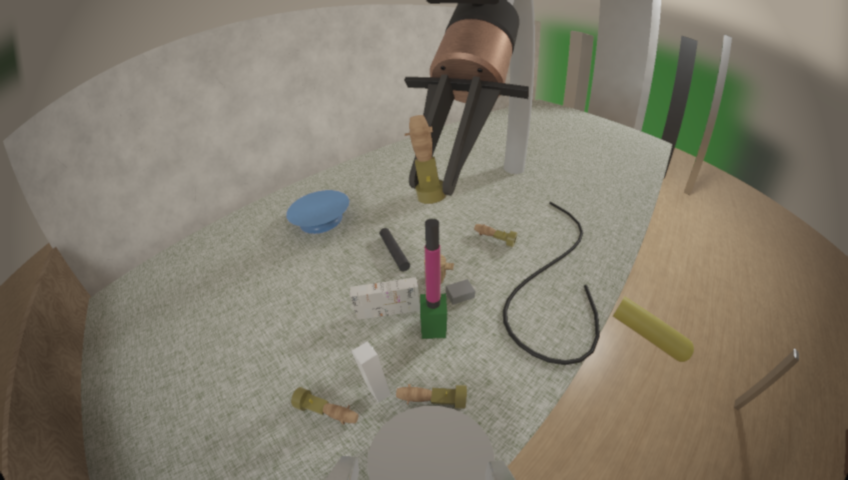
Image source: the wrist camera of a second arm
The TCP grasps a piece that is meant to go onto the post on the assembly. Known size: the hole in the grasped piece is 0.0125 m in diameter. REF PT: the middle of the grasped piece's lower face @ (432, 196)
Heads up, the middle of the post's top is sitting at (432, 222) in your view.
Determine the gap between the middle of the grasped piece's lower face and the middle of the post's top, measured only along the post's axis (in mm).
18.1 mm

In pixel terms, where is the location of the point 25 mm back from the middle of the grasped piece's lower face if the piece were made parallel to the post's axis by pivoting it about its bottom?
(431, 168)

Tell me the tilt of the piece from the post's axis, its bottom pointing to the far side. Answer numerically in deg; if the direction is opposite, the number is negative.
-3

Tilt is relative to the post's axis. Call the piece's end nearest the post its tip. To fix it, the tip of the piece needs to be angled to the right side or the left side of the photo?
It needs to be angled to the left side.

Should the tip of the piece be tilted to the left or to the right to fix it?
The tip should be tilted to the left.

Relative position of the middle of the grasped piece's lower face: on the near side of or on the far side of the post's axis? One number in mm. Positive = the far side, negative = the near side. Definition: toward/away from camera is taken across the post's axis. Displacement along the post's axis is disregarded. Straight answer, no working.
10.1

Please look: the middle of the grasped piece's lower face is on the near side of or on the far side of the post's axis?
Far side
